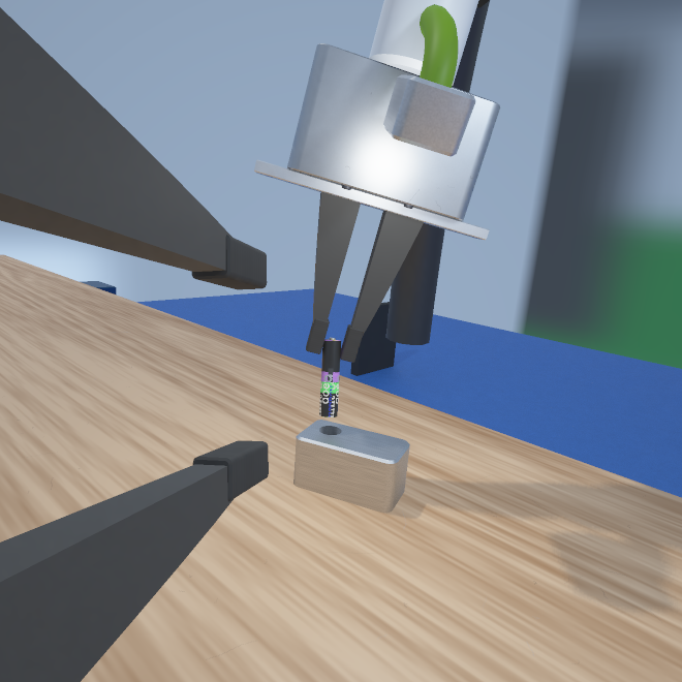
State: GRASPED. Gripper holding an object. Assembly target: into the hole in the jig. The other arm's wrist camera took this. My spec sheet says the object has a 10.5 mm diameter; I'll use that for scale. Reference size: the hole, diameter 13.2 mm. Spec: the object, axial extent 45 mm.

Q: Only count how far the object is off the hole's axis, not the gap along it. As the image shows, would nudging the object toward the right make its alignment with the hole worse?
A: No
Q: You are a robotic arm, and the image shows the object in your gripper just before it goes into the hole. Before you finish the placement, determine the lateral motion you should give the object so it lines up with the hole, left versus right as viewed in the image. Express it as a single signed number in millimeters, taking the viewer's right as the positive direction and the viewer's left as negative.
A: +1.8 mm
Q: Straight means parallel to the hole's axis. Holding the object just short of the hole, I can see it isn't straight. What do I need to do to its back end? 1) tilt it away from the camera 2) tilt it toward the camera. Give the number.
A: 2
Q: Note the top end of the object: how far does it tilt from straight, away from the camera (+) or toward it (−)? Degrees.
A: 15°
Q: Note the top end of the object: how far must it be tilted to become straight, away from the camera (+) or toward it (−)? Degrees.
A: -15°
